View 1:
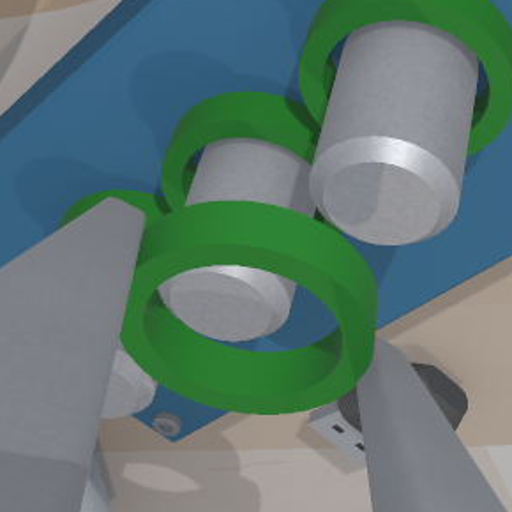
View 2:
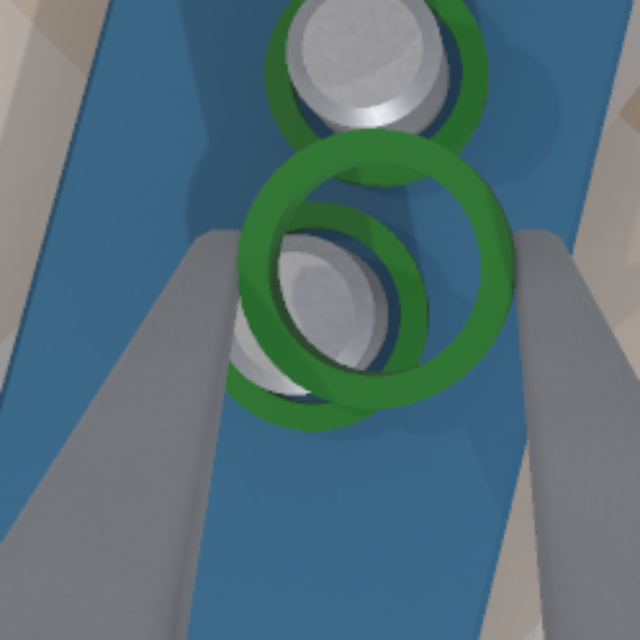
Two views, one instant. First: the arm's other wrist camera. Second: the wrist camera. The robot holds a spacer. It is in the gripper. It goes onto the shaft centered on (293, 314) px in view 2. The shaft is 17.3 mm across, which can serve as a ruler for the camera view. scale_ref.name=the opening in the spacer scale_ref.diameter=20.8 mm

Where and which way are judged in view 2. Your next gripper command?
Tilt the spacer's rear end 3° to the right and 2° toward the top of the picture, pivoting on its leading end. Move the spacer 10.7 mm to the left and 4.5 mm toward the bottom of the picture. Then push it straight on.
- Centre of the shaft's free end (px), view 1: (380, 204)
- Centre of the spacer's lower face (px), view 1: (251, 289)
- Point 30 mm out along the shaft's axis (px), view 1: (335, 421)
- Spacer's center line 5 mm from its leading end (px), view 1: (244, 325)
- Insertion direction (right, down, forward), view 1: [0.21, -0.67, 0.71]
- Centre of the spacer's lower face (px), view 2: (381, 267)
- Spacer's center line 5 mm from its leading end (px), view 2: (375, 267)
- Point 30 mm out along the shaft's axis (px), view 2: (256, 311)
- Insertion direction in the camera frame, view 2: [0.05, 0.14, 0.99]
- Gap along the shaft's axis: 15.7 mm
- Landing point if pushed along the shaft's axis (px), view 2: (391, 271)
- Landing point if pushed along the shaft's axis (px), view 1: (280, 186)
